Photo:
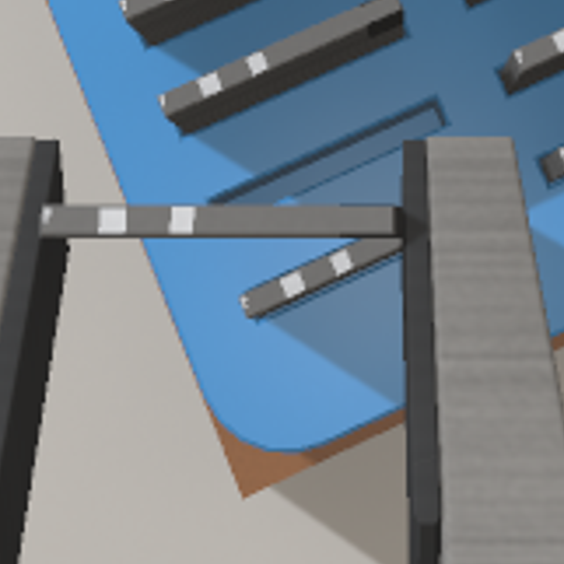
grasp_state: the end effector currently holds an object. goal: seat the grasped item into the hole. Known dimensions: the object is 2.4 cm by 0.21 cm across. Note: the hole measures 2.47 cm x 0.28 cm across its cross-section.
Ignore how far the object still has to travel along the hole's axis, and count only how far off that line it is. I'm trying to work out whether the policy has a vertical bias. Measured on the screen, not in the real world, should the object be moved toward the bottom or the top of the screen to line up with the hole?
Top
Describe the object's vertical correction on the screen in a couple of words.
Move it up
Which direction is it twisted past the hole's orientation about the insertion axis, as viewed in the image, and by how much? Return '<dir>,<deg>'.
clockwise,24
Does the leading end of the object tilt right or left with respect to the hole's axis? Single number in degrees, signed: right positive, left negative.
2
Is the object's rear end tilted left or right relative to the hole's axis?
left
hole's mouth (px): (329, 162)
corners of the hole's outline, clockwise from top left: (209, 201), (435, 97), (447, 123), (220, 227)
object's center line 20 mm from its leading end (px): (235, 222)
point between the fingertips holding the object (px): (233, 193)
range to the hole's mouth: 21.2 cm
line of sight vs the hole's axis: 4°
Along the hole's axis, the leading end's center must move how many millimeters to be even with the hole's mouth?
Can't tell exactly from nearly end-on: roughly 29 to 51 mm. A look from the side would settle it.
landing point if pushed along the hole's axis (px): (284, 234)
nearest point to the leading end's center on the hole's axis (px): (315, 138)
